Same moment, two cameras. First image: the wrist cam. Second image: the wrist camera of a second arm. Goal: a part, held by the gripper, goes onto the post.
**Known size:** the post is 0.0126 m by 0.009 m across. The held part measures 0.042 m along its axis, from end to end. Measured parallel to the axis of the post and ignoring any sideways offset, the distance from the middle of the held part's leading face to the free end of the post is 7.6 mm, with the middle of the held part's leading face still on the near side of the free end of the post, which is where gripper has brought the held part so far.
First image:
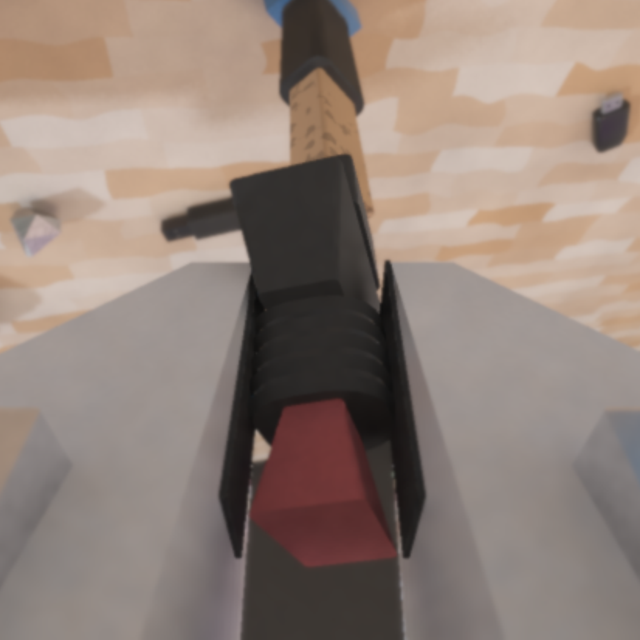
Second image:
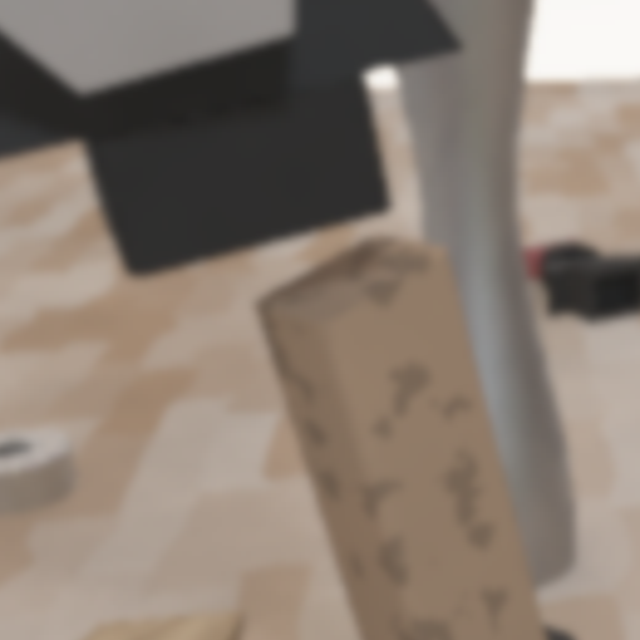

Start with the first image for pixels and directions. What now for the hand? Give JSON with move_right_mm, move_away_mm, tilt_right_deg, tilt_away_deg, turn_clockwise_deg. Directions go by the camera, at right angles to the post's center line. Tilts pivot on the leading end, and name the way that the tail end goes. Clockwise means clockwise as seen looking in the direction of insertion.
{"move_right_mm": 2.8, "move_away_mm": 5.8, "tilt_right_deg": 0, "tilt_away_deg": -4, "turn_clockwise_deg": -26}
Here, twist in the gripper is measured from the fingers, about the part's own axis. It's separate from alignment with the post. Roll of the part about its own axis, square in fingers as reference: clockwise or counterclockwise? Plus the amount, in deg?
Counterclockwise, 13.5°
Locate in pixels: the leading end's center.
(314, 209)
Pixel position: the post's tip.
(332, 205)
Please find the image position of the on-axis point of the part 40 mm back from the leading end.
(330, 511)
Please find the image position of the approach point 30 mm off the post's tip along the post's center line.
(347, 362)
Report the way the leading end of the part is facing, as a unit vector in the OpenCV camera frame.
[-0.05, -0.70, 0.71]
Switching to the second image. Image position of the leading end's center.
(245, 214)
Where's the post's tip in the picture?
(351, 276)
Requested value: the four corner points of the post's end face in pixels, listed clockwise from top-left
(247, 304), (374, 232), (453, 248), (325, 324)
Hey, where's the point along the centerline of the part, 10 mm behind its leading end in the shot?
(211, 76)
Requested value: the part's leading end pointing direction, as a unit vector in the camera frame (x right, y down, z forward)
[0.12, 0.89, 0.44]
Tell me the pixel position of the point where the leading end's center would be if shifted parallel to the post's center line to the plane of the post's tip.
(275, 311)
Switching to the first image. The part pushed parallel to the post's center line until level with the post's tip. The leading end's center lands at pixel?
(312, 178)
